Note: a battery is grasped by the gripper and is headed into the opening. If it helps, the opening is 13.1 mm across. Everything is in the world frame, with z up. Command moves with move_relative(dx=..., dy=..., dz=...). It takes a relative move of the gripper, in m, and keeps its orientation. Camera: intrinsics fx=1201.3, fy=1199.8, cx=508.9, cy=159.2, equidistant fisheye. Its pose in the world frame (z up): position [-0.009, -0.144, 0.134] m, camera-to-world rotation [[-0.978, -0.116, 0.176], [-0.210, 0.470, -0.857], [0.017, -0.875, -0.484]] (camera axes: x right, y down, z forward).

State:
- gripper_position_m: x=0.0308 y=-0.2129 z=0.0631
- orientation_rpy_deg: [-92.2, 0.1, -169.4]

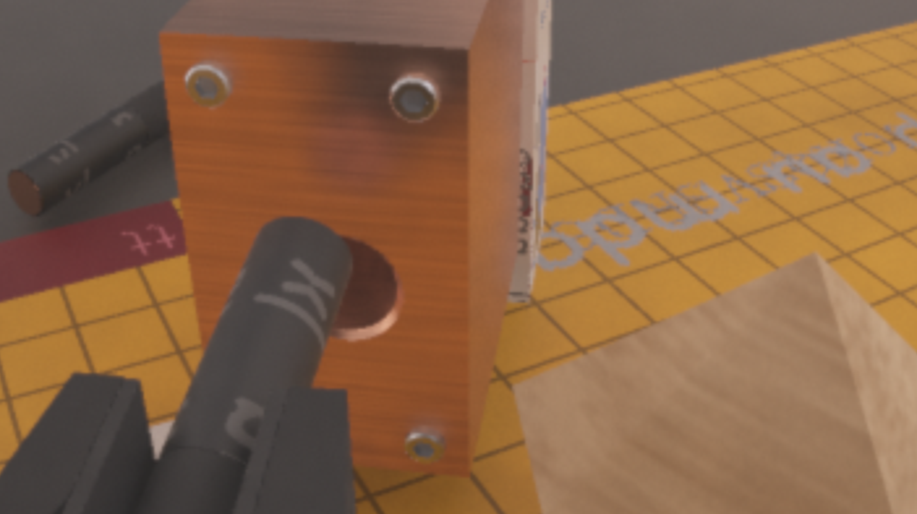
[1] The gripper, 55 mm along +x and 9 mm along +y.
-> move_relative(dx=0.0550, dy=0.0090, dz=0.0000)
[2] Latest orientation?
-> [-92.2, 0.1, -169.4]
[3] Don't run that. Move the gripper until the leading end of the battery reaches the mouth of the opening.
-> move_relative(dx=0.0005, dy=-0.0109, dz=-0.0119)
